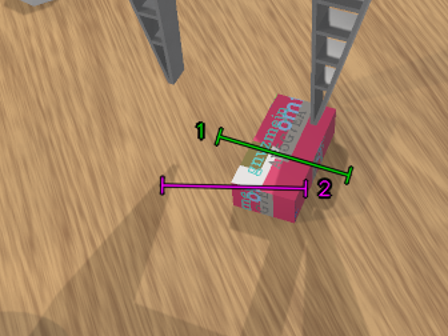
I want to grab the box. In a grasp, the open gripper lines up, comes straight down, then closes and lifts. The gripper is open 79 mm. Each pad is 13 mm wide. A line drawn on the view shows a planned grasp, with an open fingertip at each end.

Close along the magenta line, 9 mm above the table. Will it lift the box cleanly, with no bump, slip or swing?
No.
